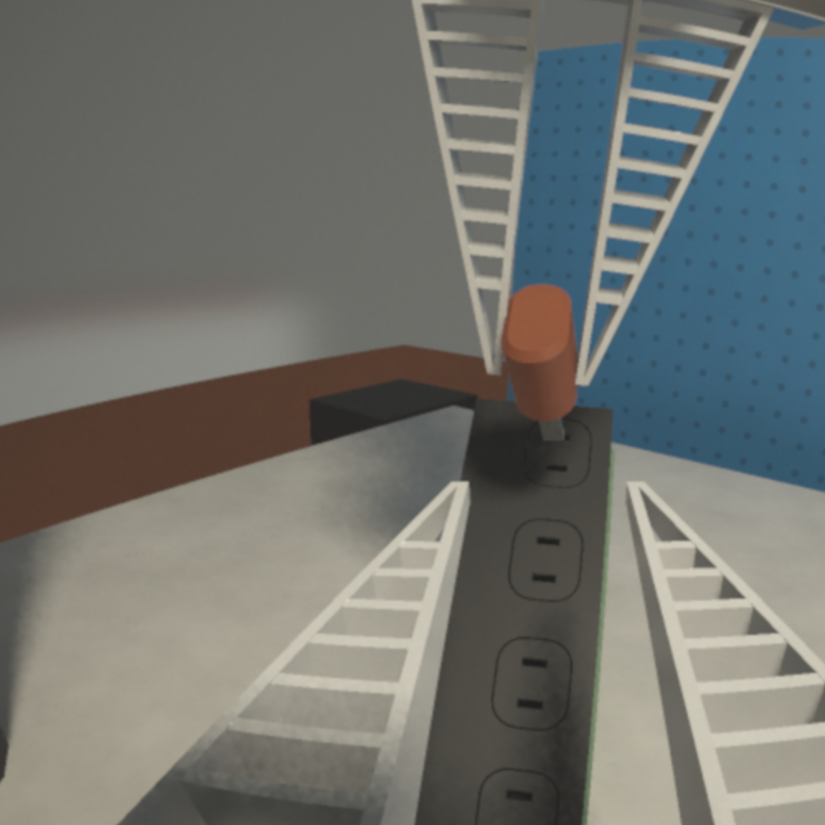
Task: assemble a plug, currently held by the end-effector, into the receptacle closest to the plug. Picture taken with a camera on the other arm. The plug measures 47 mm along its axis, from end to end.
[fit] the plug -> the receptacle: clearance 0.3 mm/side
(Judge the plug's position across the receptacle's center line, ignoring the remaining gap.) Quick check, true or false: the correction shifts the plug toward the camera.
False
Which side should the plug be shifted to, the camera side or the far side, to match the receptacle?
The far side, 4.4 mm.
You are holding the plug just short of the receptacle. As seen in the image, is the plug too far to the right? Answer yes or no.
No
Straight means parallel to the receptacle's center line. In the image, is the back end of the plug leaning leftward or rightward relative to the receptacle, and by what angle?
Leftward, 6°
